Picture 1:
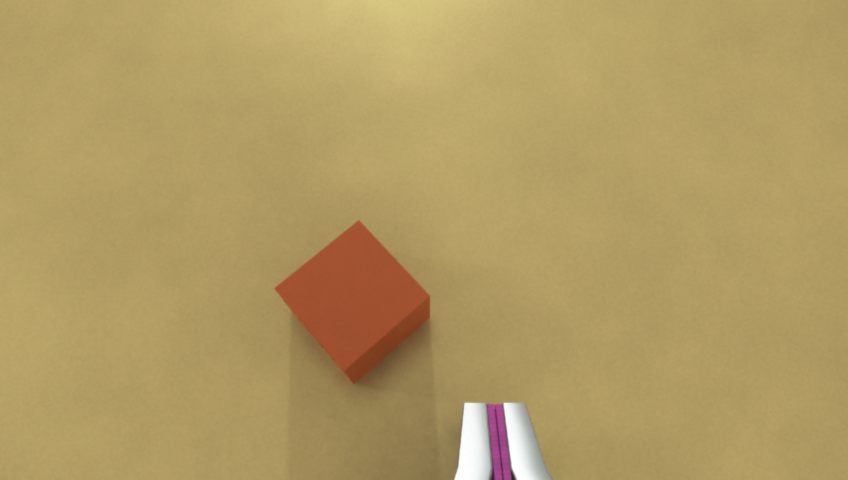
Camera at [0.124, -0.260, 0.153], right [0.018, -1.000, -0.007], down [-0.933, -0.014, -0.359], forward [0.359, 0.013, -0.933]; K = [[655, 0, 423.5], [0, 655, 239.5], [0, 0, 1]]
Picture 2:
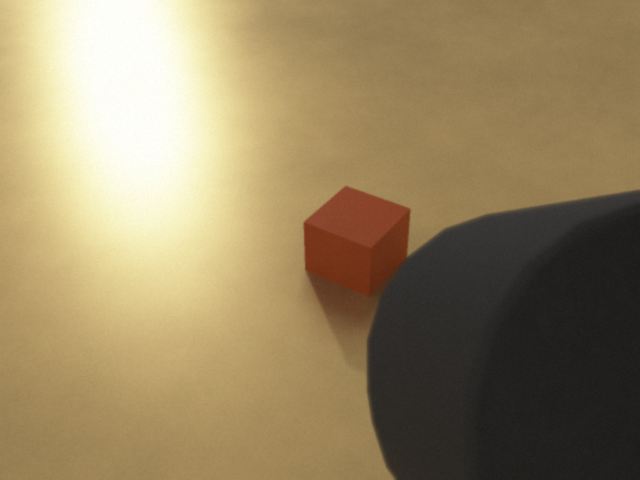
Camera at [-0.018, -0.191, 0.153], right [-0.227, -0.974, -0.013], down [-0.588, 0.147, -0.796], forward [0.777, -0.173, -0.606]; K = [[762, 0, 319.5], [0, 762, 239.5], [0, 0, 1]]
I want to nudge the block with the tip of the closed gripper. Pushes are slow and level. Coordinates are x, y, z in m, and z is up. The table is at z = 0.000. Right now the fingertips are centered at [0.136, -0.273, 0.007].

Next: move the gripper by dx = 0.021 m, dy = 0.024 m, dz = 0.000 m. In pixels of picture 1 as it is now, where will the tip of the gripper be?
[385, 331]

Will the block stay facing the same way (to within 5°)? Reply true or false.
true
